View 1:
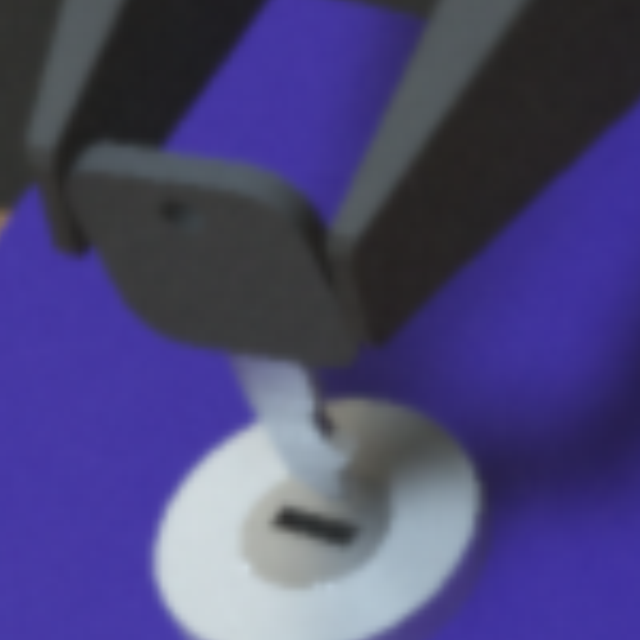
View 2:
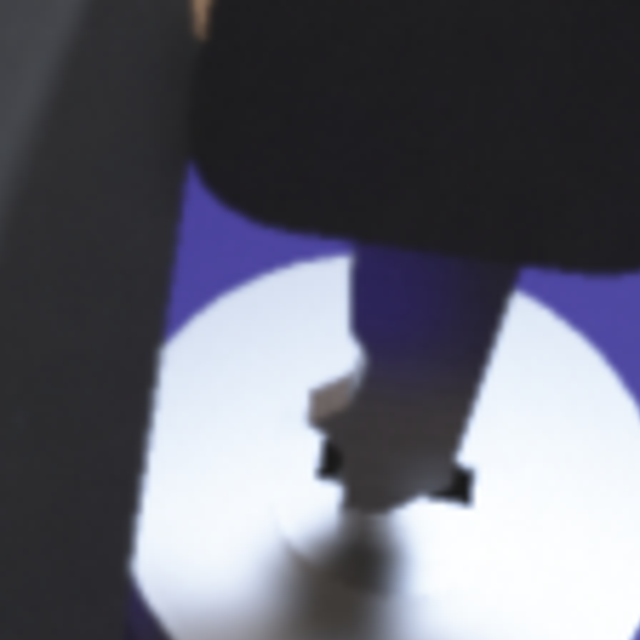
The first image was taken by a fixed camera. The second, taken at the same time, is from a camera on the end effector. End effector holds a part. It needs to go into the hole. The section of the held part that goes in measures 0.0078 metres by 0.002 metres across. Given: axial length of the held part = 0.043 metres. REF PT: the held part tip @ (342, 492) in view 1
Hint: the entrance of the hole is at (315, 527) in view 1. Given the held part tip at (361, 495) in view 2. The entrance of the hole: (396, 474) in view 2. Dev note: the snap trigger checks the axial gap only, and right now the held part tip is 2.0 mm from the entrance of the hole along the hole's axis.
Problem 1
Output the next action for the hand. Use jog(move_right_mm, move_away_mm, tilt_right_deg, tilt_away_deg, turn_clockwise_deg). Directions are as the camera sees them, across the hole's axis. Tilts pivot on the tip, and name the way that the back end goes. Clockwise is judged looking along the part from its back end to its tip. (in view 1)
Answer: jog(-3.3, -0.6, 2, -1, 5)
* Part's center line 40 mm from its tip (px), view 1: (185, 192)
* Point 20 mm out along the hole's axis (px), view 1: (248, 379)
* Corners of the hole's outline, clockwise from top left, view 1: (283, 504), (363, 527), (348, 549), (268, 526)
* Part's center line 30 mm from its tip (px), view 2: (485, 69)
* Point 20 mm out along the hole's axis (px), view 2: (458, 223)
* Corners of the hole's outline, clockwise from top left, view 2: (321, 438), (477, 467), (473, 509), (313, 480)
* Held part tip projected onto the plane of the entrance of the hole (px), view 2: (356, 518)
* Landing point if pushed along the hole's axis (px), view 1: (348, 506)

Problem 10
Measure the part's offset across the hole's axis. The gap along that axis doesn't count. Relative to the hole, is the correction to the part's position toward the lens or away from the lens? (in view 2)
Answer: Away from the lens

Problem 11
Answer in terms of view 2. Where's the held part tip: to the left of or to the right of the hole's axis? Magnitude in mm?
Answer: Left, 1.5 mm
